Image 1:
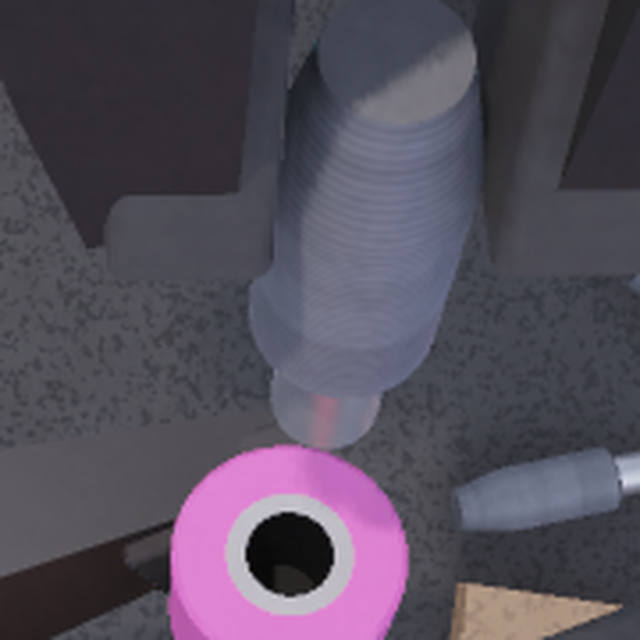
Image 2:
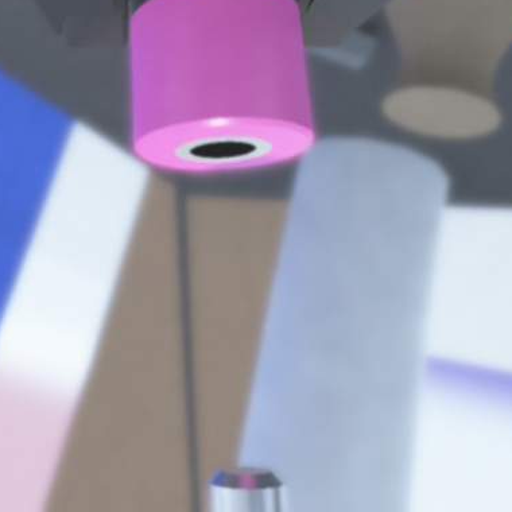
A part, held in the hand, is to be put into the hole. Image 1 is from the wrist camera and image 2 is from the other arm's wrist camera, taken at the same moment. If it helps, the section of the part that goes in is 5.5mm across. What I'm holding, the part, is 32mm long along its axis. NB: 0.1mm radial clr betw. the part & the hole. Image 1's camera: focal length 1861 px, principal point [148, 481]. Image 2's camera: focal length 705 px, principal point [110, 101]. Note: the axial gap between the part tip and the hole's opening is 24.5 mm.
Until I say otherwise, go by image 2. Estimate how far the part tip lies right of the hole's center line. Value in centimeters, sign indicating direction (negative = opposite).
0.00

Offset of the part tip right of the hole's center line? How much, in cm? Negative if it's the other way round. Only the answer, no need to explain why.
0.00
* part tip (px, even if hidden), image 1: [323, 405]
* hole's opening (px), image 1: [289, 554]
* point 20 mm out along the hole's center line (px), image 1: [316, 437]
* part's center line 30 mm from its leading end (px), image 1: [390, 85]
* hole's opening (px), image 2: [222, 149]
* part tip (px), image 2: [245, 470]
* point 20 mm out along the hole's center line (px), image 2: [240, 403]
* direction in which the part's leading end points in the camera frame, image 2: [-0.02, -0.94, 0.34]
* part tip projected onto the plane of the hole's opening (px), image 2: [222, 149]
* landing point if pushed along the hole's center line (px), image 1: [289, 554]
